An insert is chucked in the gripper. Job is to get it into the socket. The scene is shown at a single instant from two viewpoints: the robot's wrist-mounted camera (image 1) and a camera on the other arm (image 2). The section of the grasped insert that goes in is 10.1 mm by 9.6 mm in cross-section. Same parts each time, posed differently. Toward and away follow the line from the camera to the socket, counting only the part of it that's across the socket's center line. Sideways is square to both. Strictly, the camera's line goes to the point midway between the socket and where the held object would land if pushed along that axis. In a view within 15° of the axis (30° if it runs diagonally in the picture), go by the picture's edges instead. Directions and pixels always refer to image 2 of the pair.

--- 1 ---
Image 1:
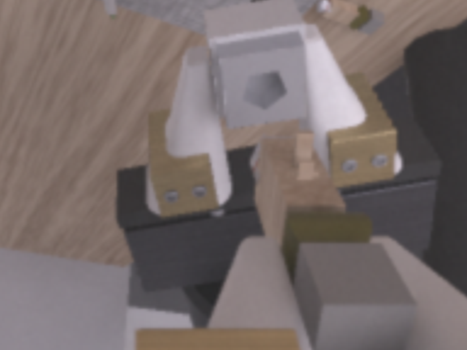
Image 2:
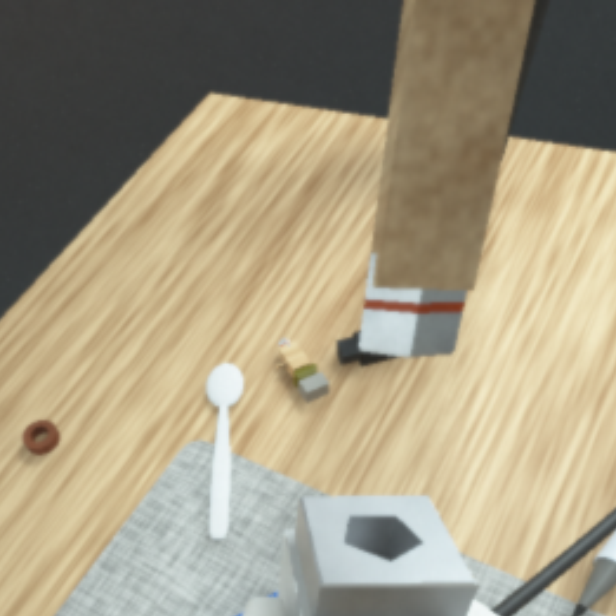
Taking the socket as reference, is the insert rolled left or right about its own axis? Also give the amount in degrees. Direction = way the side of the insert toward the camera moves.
left, 11°

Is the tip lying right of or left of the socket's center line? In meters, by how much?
left, 0.0021 m

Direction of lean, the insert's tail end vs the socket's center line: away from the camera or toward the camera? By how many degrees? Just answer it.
away, 11°

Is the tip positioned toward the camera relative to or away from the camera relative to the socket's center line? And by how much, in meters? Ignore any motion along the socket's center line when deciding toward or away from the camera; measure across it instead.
away, 0.0001 m

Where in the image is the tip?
(403, 350)

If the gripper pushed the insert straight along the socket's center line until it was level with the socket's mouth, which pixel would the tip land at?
(365, 531)

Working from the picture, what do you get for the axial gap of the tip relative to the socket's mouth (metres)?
0.0253 m

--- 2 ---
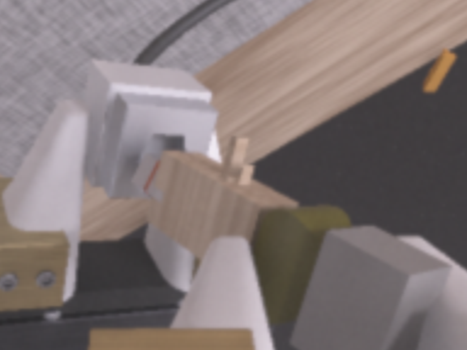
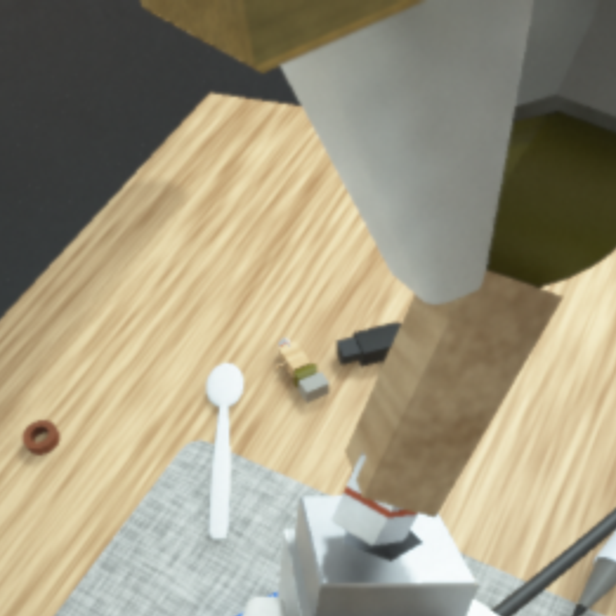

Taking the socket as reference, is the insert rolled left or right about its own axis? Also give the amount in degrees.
left, 4°

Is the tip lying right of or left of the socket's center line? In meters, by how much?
left, 0.0023 m

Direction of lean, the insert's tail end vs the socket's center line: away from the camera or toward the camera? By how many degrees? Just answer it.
away, 10°

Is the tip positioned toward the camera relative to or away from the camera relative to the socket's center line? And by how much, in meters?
toward, 0.0033 m

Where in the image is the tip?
(364, 525)

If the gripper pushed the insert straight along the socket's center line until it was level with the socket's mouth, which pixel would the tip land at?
(360, 545)

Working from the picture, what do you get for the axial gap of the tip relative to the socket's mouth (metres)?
0.0034 m

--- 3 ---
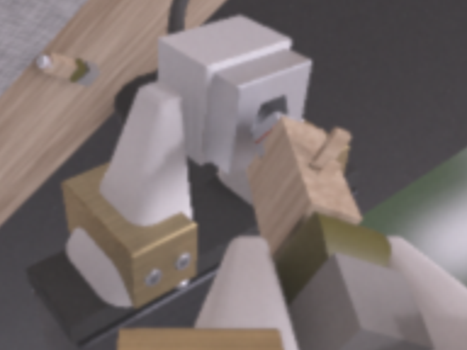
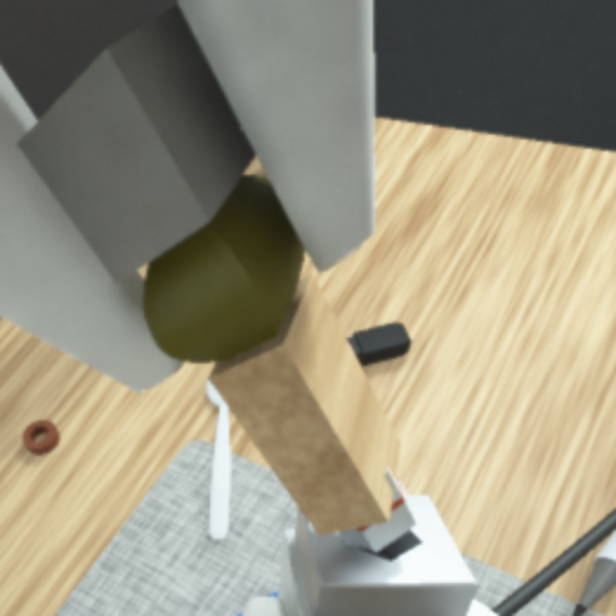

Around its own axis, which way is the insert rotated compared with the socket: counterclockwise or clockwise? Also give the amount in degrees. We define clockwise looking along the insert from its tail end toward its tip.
clockwise, 22°

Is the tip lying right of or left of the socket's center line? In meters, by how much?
left, 0.0002 m

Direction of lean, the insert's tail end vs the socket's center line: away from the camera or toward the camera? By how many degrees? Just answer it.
toward, 15°

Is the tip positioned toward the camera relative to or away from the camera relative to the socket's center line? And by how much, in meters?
toward, 0.0015 m

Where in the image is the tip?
(381, 523)

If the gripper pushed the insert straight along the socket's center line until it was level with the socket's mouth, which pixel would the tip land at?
(377, 541)

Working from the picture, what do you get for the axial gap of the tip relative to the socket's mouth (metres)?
0.0030 m

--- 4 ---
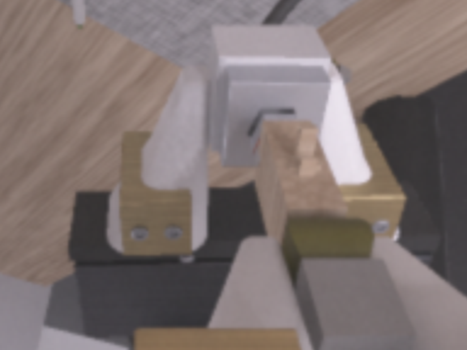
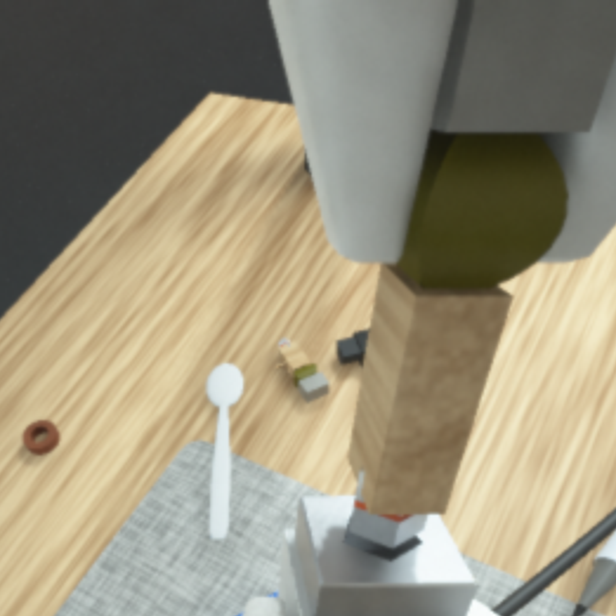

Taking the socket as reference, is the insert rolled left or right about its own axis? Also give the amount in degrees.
0°

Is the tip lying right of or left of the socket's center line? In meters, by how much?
0.0000 m

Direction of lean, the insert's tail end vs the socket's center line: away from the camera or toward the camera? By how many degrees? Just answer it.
0°

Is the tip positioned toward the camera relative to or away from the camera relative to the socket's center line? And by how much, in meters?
0.0000 m

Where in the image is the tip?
(382, 525)

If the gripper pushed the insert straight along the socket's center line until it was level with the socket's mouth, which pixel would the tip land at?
(380, 535)

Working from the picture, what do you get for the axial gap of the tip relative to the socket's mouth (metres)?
0.0017 m

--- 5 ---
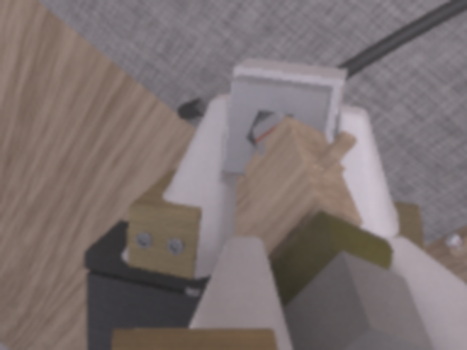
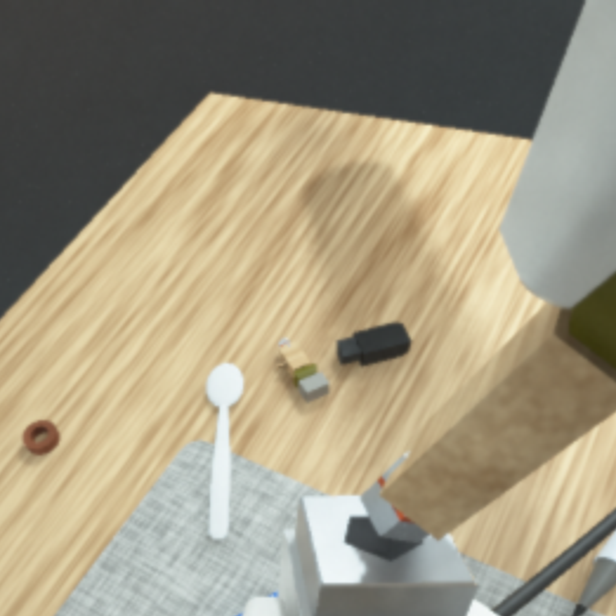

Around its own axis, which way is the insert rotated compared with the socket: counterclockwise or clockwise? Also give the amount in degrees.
clockwise, 28°

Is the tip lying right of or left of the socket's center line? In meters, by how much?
right, 0.0007 m

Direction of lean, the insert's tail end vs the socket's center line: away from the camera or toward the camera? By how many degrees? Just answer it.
toward, 10°

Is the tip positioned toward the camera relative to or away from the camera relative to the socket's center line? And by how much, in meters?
away, 0.0017 m

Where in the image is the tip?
(391, 514)

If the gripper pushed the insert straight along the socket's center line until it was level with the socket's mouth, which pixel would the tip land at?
(387, 529)

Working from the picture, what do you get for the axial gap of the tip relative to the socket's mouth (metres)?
0.0026 m
